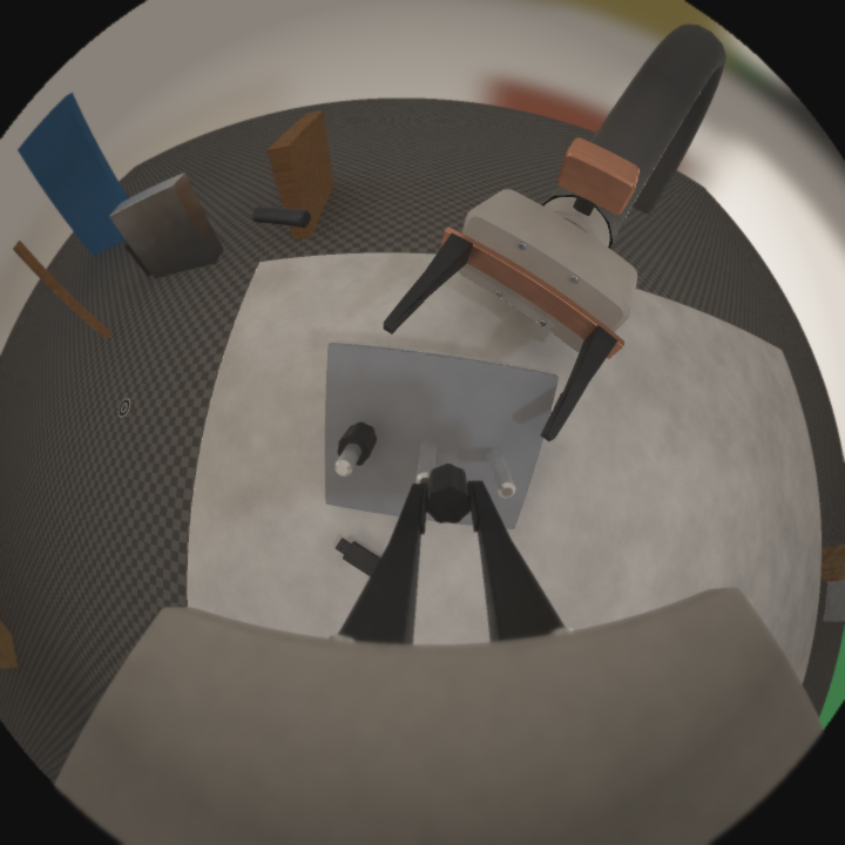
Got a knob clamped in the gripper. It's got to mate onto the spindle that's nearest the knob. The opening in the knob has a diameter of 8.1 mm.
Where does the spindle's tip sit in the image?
(425, 482)
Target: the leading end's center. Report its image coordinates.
(447, 480)
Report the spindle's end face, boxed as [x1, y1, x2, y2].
[419, 477, 431, 487]
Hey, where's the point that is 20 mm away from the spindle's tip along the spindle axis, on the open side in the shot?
(423, 510)
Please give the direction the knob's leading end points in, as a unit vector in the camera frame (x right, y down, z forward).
[0.07, -0.36, 0.93]
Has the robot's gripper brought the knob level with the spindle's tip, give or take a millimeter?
Yes
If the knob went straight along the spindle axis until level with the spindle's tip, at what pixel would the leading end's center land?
(447, 480)
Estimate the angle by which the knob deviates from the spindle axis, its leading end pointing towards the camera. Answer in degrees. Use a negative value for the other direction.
0.0
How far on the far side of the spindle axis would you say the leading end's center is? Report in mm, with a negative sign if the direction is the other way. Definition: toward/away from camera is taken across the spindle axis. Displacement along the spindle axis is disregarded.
-1.0
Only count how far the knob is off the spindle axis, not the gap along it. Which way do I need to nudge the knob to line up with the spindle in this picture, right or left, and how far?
Left, 9.0 mm
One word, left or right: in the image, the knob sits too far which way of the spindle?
right
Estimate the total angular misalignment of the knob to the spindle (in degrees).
0.0°
